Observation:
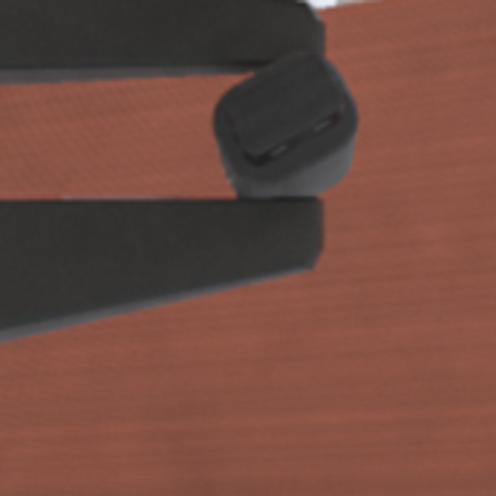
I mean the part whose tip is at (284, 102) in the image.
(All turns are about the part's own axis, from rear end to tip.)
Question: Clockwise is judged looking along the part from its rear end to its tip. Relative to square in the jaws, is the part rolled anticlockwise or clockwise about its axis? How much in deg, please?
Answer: 30.1 degrees clockwise
